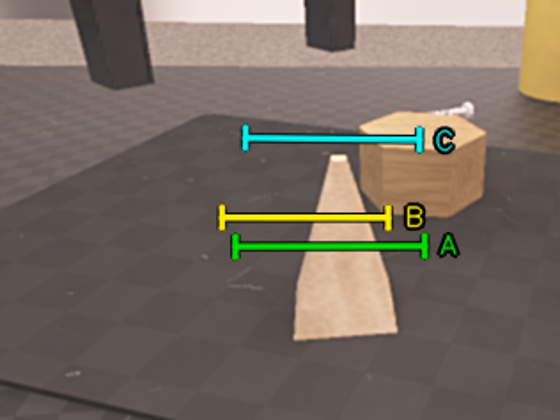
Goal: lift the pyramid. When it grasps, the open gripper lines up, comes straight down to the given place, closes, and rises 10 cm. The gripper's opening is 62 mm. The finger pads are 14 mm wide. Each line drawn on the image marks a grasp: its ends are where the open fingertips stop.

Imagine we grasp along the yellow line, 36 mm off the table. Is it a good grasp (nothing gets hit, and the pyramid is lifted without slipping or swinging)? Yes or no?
Yes
